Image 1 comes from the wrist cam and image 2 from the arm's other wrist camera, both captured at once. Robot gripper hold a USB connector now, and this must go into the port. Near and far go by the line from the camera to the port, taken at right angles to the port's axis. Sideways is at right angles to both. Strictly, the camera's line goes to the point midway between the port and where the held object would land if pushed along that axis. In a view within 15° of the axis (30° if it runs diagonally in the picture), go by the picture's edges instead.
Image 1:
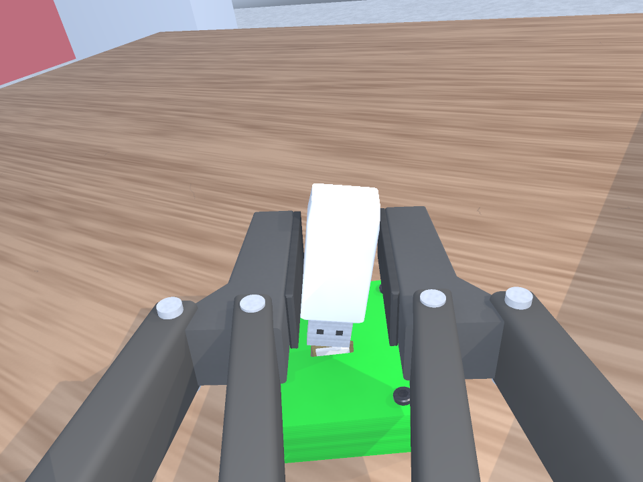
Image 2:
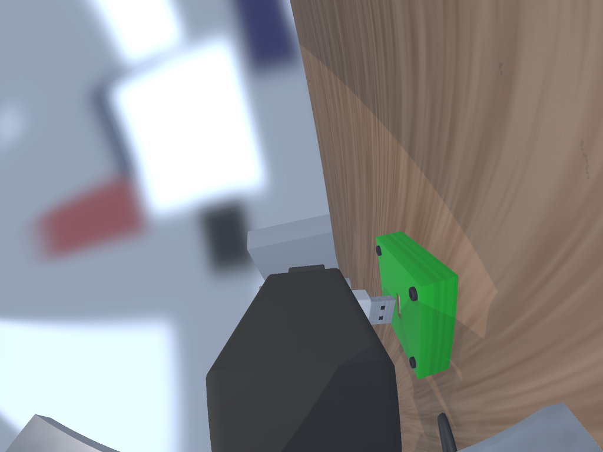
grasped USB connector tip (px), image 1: x=328, y=341
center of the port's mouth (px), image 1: x=331, y=348
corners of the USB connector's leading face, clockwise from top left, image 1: x=307, y=334, x=348, y=336, x=349, y=348, x=306, y=345
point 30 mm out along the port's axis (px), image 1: x=314, y=263
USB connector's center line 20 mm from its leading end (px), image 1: x=334, y=287
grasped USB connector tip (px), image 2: x=392, y=309
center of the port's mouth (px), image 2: x=398, y=306
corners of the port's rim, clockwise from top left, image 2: x=396, y=291, x=399, y=297, x=400, y=320, x=397, y=314
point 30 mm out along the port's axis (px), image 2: x=332, y=321
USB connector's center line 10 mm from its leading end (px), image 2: x=370, y=310
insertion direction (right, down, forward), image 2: [0.98, -0.21, -0.06]
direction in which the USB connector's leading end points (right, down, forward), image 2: [1.00, 0.01, 0.05]
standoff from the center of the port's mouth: 3 mm
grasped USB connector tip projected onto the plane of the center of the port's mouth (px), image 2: x=398, y=307
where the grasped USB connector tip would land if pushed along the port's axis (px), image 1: x=329, y=349
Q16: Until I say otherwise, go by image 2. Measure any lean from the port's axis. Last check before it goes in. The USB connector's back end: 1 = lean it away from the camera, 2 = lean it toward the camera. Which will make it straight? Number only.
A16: 1
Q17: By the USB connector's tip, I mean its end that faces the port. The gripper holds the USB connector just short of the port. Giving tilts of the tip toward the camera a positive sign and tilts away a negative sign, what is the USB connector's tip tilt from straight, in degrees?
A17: -11°
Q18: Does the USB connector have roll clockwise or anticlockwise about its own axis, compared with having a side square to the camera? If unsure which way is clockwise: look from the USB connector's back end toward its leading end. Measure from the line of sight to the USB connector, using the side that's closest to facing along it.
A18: clockwise
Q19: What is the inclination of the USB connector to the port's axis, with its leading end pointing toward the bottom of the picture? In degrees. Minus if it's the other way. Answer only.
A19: +9
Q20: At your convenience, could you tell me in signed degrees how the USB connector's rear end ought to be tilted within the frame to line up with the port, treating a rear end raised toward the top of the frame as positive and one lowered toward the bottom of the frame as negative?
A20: -9°
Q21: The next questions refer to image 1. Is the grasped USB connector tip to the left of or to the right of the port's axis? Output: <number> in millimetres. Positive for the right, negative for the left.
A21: -1
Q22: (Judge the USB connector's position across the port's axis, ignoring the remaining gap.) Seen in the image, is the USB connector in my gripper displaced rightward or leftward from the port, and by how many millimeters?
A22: Leftward, 1 mm
